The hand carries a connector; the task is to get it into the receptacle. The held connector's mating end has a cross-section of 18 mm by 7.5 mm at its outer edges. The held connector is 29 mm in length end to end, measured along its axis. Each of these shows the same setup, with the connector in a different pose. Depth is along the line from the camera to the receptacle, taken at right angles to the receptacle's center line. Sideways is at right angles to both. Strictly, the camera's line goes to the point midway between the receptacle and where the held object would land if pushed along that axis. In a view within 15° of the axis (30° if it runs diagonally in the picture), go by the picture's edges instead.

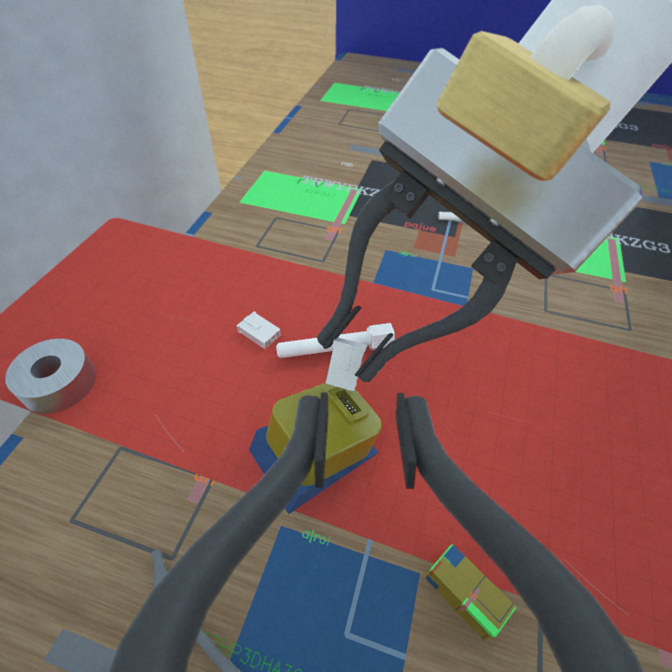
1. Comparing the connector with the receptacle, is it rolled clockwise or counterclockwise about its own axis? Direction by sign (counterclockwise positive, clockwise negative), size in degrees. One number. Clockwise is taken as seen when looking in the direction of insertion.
36.9
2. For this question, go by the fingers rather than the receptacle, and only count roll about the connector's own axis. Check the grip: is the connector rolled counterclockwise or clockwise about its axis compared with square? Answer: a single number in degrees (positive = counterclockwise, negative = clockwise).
10.7
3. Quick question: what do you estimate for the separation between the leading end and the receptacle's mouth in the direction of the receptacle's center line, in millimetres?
4 mm

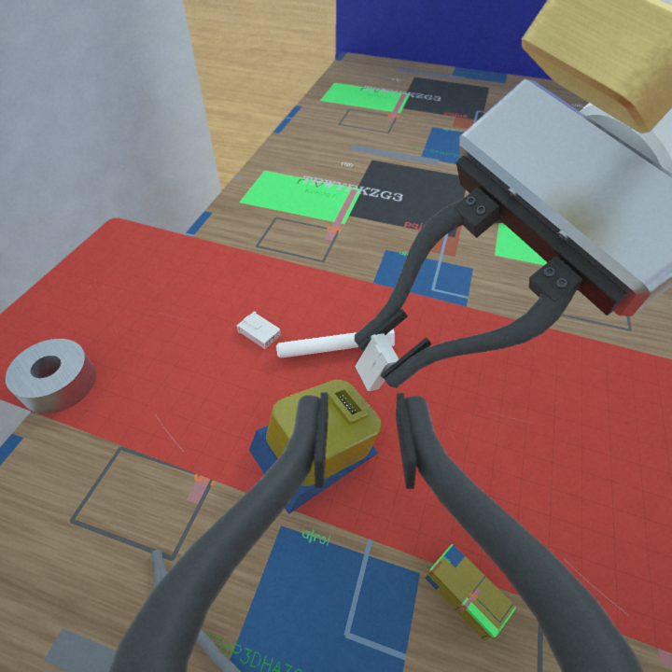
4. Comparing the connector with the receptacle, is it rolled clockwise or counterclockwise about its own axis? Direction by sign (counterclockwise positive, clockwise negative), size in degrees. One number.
-10.3
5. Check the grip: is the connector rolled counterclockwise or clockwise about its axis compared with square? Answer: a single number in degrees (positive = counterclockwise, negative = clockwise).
-11.0
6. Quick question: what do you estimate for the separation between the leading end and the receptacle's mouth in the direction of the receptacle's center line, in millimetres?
21 mm

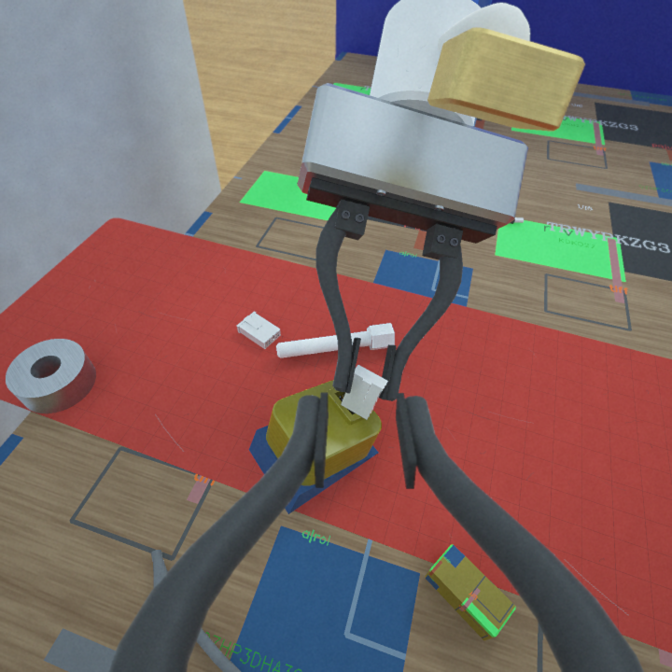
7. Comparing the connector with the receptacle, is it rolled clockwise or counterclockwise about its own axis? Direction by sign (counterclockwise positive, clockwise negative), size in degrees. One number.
26.2
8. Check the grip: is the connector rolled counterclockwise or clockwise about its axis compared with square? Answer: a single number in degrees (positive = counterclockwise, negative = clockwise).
-26.7
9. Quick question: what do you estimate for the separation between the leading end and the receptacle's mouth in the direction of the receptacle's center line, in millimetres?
0 mm

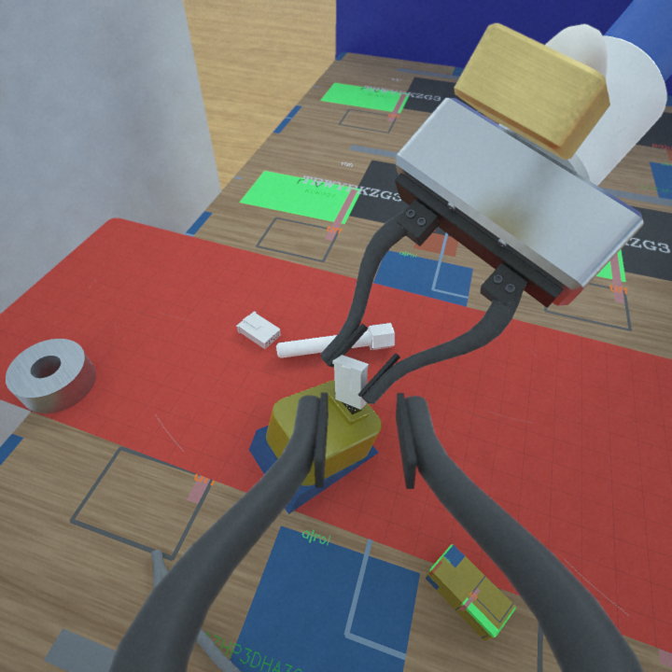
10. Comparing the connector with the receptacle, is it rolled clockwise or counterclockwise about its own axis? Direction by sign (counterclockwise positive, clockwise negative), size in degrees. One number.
18.3
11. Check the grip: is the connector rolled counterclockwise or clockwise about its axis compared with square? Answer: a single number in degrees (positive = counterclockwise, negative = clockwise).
7.1
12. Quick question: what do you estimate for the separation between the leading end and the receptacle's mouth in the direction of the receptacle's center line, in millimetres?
3 mm

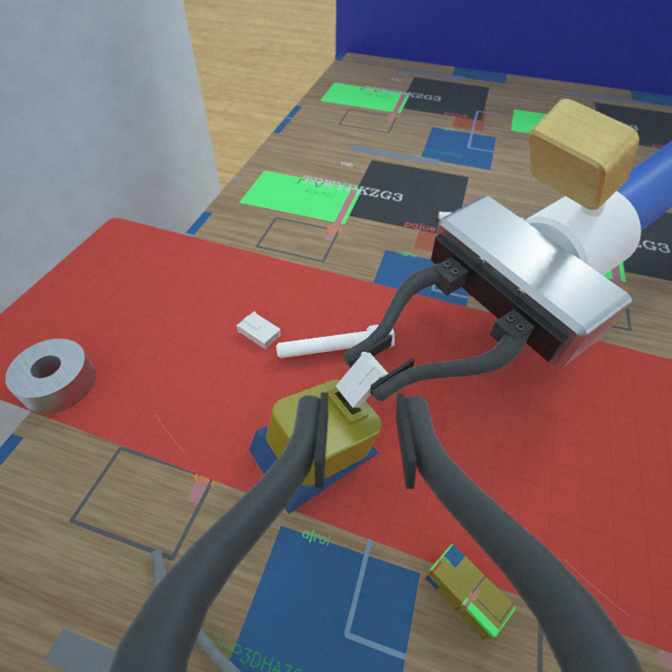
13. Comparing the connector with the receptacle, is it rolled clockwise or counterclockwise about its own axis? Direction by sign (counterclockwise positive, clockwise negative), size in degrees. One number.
1.0
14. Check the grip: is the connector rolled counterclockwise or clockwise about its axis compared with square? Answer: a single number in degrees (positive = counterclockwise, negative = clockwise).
0.0
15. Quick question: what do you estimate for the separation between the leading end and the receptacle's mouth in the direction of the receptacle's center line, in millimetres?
2 mm

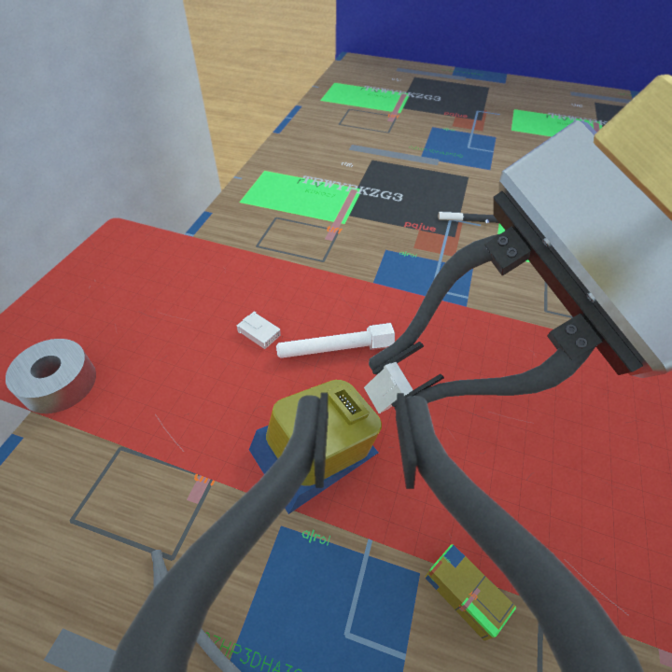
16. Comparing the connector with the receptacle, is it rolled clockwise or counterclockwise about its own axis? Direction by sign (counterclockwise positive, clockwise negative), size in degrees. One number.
0.0
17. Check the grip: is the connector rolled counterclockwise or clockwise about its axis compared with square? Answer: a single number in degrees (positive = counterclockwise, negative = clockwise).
0.0
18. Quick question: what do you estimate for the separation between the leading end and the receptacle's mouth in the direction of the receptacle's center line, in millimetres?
9 mm

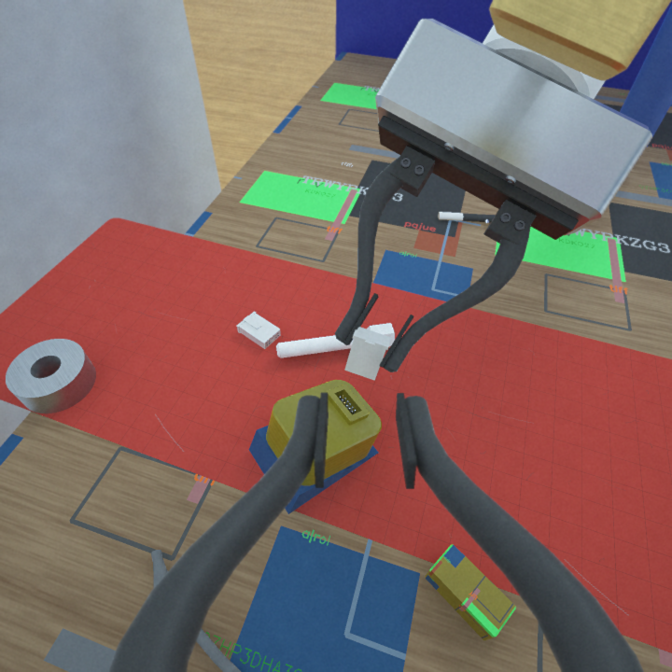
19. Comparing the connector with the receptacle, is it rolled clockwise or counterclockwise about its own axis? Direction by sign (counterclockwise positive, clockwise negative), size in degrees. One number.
37.7
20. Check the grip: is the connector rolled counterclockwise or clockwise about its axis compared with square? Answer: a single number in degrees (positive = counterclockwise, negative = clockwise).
10.5
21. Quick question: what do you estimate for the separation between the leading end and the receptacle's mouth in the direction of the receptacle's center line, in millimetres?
28 mm

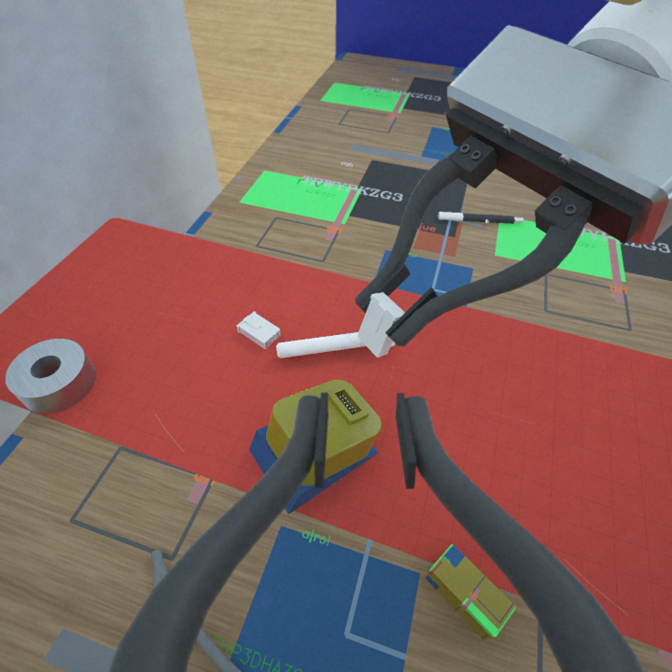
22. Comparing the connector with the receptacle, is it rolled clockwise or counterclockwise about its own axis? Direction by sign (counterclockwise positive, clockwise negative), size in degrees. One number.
0.0
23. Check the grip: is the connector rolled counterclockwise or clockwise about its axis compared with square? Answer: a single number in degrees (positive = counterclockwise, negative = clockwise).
0.0
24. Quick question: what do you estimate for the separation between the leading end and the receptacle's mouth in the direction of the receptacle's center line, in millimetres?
48 mm
